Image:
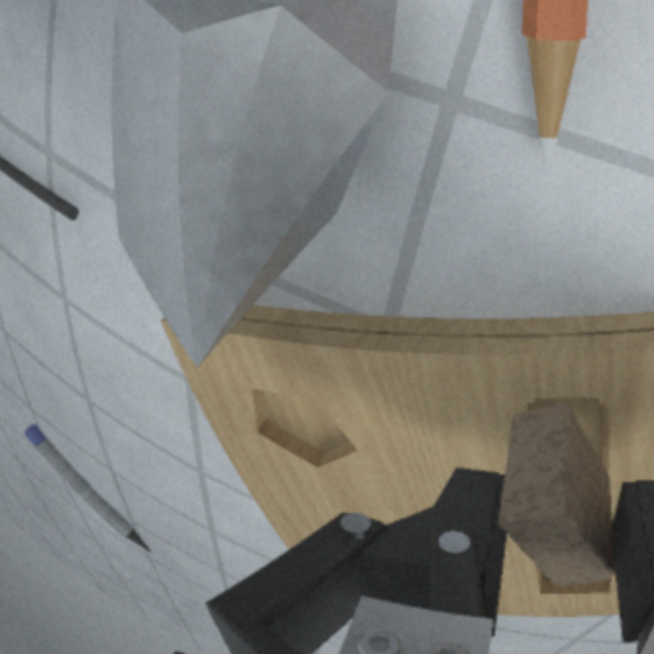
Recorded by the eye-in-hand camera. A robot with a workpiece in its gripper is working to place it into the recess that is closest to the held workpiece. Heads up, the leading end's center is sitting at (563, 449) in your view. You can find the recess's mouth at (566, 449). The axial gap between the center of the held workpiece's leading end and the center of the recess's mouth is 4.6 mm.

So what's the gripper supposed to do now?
Twist the workpiece 18.1° clockwise, as seen from its rear end. Shift the workpiece 6 mm to the far side. Then slide it straight in.
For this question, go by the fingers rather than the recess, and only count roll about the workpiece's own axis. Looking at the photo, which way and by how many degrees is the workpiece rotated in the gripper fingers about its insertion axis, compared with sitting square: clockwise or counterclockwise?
counterclockwise, 26.8°
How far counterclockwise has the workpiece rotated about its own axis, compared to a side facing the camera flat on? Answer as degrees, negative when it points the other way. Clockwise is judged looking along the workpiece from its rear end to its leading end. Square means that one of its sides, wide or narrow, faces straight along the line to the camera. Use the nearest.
21.1
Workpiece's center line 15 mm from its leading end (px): (562, 507)
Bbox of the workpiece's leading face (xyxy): [512, 402, 609, 488]
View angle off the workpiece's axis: 50.5°
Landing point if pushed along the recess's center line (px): (564, 433)
